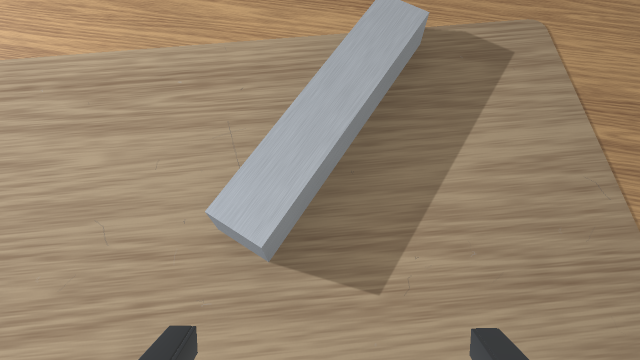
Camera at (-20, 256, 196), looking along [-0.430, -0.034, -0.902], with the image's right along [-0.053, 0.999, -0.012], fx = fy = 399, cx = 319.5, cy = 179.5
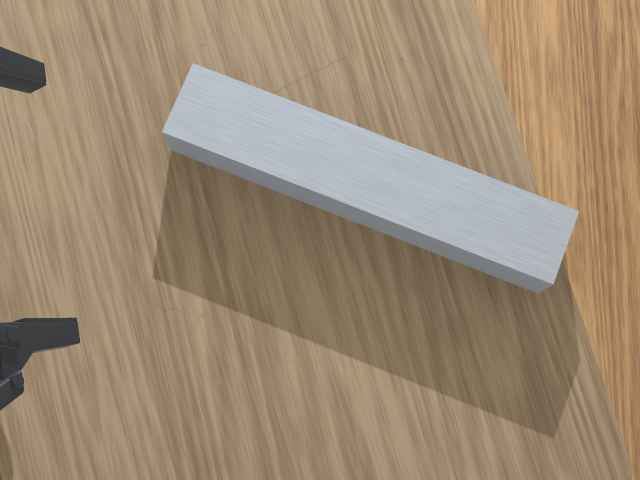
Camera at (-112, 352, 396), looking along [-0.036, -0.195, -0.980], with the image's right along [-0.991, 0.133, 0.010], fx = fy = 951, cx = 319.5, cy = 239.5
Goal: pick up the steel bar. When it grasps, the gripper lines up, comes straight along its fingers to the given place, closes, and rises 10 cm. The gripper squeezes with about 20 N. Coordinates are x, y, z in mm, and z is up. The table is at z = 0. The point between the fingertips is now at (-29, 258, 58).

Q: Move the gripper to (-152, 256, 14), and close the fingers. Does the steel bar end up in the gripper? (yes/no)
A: no
